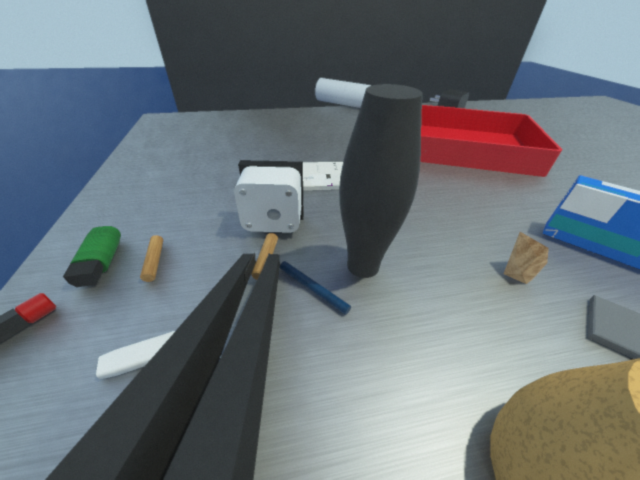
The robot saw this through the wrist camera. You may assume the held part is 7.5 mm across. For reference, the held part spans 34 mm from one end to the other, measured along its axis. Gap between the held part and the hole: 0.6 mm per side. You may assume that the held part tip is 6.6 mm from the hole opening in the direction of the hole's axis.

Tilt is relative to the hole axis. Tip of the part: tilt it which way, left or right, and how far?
5° to the left
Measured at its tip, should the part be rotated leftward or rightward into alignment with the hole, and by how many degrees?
Leftward, 5°
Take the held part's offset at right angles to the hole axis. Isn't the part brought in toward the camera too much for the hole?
No
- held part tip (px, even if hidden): [272, 237]
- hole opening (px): [273, 214]
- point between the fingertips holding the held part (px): [262, 258]
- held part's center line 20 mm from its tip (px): [264, 258]
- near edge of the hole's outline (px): [275, 209]
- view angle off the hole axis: 37°
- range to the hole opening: 18.2 cm
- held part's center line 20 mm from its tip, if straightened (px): [267, 259]
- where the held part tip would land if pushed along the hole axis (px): [273, 230]
